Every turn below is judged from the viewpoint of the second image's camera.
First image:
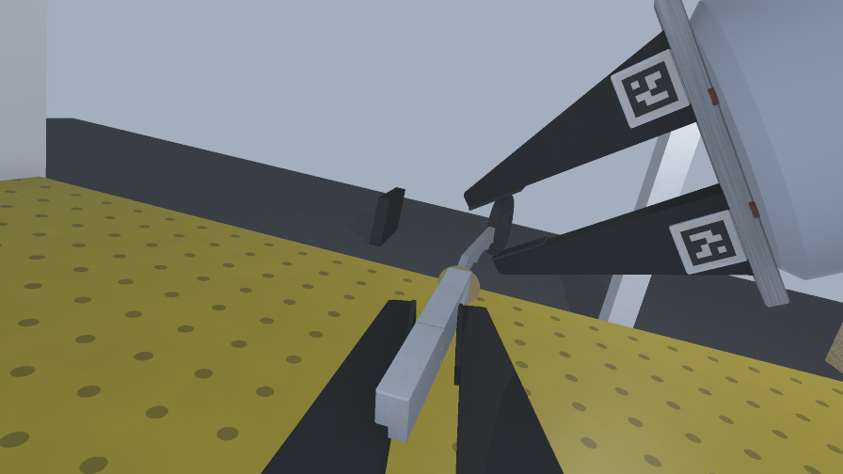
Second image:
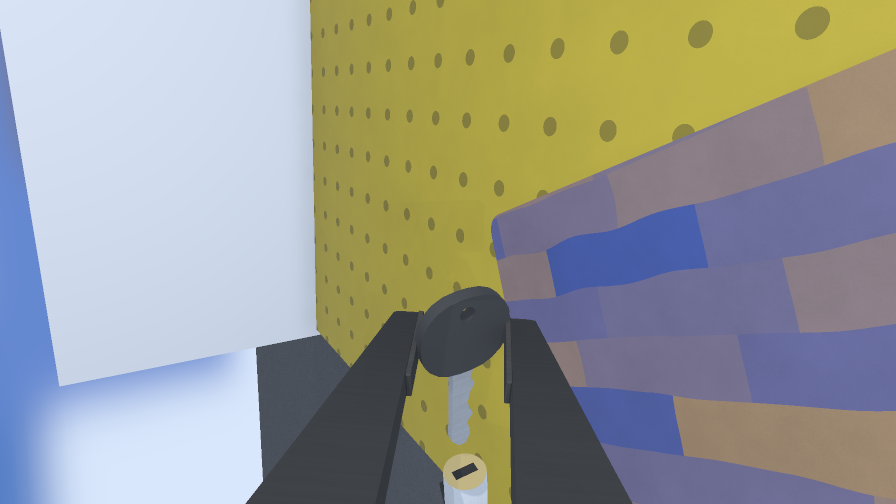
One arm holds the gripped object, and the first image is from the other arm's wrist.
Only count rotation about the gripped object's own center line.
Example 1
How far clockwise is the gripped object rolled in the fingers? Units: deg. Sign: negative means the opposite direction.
-31.3
